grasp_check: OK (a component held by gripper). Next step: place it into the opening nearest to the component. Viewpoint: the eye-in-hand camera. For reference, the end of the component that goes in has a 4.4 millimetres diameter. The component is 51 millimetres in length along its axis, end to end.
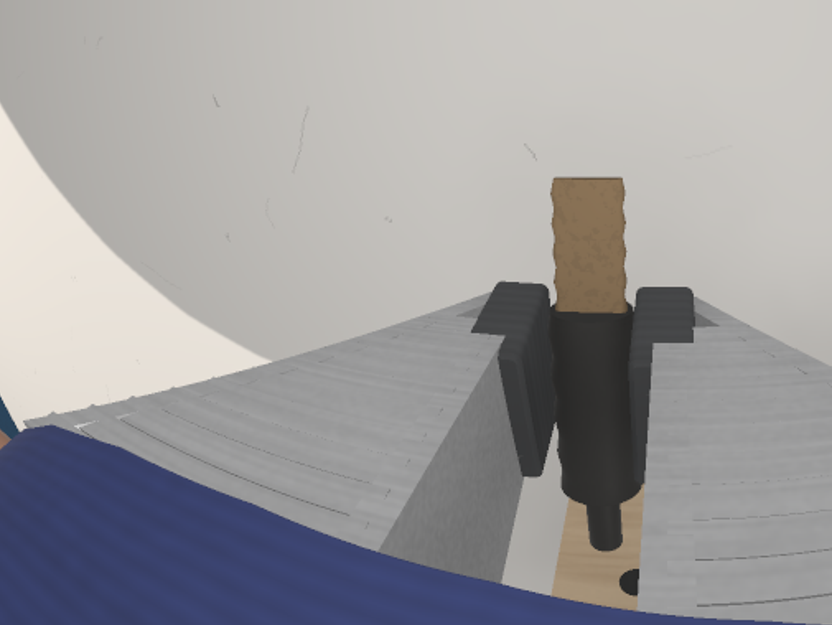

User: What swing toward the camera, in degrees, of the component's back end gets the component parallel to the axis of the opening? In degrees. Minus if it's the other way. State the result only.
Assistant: +13

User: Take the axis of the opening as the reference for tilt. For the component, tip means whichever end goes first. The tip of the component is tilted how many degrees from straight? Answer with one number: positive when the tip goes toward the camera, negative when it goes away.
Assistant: +13°

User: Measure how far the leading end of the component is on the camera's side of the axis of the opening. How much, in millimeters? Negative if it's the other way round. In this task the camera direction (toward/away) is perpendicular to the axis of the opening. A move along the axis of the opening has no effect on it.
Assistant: -2.0

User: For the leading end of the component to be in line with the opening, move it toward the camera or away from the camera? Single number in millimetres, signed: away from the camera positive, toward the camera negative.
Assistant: -2.0

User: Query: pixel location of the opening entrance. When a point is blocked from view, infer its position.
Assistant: [636, 582]

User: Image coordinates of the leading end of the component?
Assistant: [606, 541]

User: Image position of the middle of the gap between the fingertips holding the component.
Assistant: [596, 347]

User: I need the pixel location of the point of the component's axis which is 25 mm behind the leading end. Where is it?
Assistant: [595, 390]

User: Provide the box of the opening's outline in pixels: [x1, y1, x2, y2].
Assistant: [619, 569, 654, 595]

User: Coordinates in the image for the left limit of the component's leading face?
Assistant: [589, 542]

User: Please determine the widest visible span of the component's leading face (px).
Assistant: 33 px

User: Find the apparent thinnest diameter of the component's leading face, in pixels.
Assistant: 20 px

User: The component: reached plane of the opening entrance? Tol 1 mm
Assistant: no

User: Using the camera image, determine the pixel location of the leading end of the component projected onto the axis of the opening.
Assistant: [634, 551]

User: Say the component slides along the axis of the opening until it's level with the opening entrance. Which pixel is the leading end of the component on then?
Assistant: [610, 573]
